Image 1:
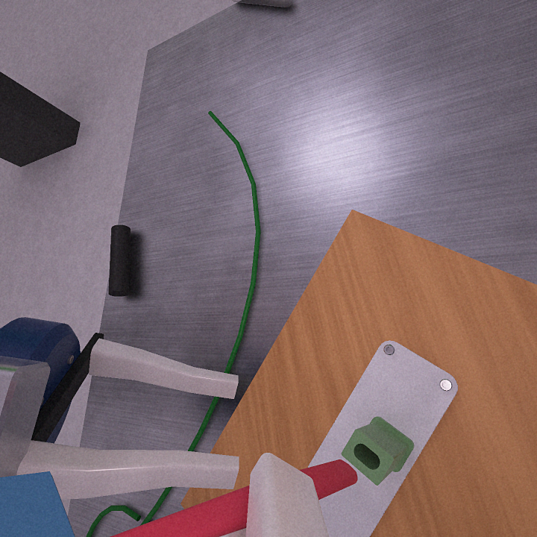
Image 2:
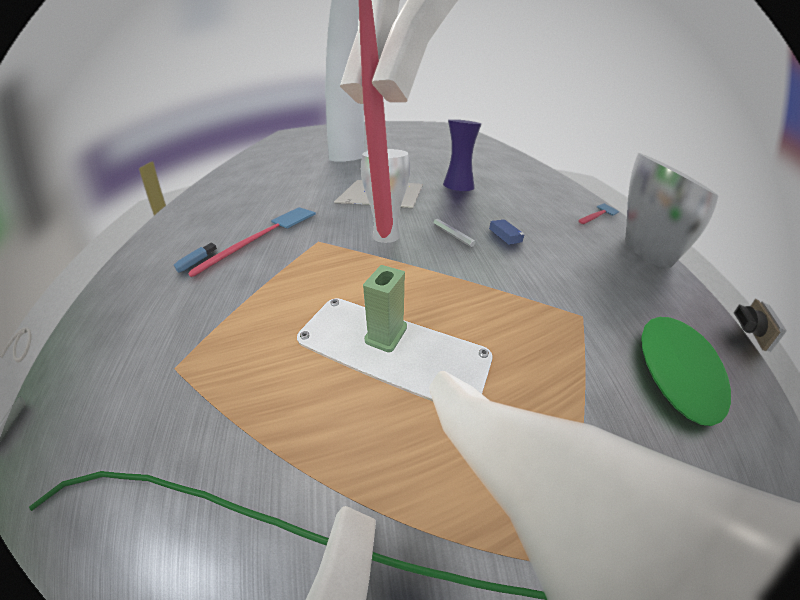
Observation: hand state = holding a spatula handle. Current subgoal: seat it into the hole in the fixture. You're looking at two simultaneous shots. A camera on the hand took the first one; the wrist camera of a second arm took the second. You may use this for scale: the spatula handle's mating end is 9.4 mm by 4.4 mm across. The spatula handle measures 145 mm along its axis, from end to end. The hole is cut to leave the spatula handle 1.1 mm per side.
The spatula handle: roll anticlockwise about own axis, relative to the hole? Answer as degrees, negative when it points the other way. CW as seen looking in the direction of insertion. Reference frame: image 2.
-2
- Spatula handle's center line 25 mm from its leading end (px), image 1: [322, 480]

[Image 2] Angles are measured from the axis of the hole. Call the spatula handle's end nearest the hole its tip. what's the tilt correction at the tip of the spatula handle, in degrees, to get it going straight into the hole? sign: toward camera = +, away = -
+3°
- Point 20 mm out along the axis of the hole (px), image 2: [383, 240]
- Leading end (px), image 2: [385, 234]
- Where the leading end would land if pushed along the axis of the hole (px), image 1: [366, 458]

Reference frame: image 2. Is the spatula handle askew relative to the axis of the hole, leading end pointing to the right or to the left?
Right

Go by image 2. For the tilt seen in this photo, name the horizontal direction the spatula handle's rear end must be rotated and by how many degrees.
Right, 4°
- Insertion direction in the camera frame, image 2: [-0.01, 0.75, 0.66]
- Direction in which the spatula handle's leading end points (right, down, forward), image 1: [0.52, 0.32, 0.79]
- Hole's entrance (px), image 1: [366, 456]
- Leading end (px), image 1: [349, 470]
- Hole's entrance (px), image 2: [384, 278]
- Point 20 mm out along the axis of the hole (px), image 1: [352, 465]
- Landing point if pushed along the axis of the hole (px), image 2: [386, 277]

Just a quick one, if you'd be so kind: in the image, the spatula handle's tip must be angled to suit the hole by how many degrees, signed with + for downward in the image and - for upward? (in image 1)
-4°
